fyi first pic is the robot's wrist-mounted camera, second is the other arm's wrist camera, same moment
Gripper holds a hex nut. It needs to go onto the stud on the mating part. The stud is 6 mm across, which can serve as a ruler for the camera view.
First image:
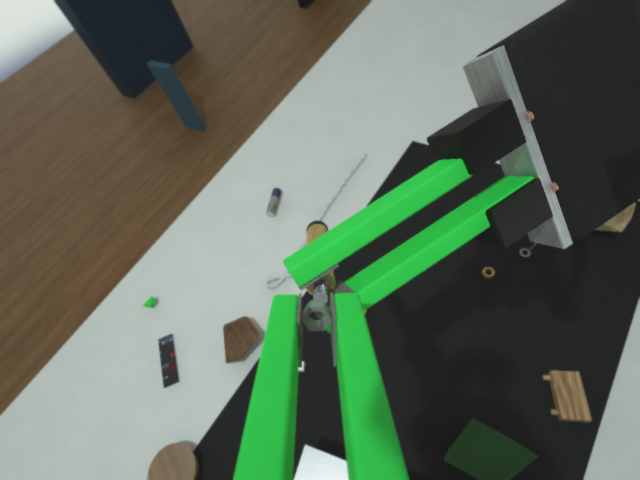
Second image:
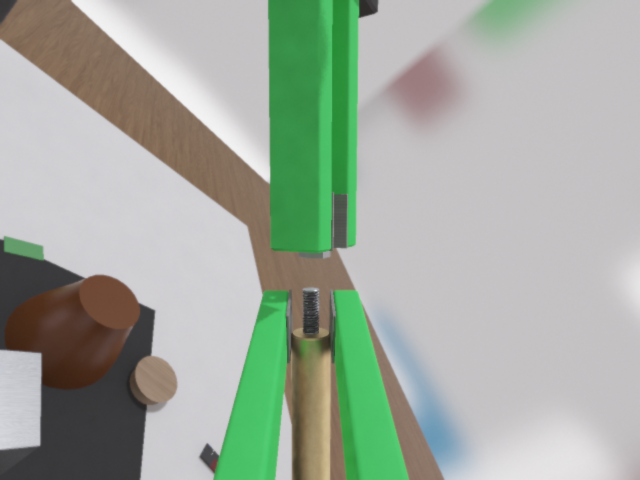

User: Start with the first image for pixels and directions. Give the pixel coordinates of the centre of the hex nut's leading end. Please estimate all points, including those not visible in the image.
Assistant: (316, 312)

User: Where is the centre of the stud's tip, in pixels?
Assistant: (320, 299)

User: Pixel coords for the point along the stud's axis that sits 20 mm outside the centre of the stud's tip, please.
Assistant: (322, 326)

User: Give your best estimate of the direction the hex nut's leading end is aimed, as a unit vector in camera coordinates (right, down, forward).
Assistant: [0.01, -0.34, 0.94]

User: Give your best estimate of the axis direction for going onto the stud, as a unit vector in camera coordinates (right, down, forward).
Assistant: [0.00, -0.34, 0.94]

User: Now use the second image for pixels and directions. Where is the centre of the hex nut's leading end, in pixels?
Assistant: (314, 257)

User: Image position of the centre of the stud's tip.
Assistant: (310, 289)

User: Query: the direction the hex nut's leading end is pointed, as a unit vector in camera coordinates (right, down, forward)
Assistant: [-0.01, 1.00, 0.08]

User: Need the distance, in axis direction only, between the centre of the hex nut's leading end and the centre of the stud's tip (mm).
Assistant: 11

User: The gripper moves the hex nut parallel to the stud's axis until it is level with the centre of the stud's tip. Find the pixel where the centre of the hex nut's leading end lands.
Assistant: (314, 288)

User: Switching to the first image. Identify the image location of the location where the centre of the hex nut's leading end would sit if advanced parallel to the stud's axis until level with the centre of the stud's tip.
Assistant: (316, 298)

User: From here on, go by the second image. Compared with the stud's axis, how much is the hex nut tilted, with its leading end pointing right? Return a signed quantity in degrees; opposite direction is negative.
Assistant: -0.3

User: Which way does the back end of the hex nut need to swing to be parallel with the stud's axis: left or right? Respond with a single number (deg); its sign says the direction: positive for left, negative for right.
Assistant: 0.3

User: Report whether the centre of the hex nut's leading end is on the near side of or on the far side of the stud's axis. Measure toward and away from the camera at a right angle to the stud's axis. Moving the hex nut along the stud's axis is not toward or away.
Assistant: far side

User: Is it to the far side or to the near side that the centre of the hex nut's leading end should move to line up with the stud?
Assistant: near side
